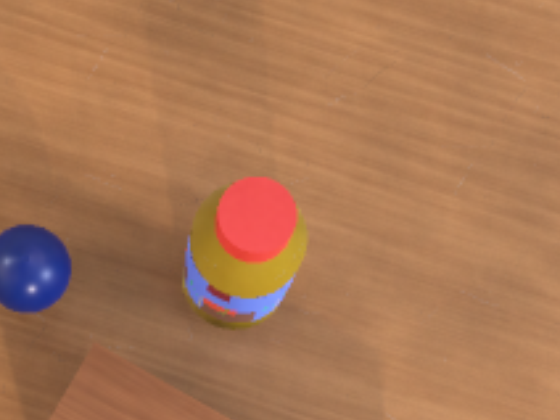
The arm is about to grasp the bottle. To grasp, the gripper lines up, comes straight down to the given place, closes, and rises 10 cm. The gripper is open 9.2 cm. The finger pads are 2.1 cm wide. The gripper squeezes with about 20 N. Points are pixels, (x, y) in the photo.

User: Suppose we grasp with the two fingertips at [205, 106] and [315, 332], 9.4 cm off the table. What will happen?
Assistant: It's held firmly, and lifts cleanly.
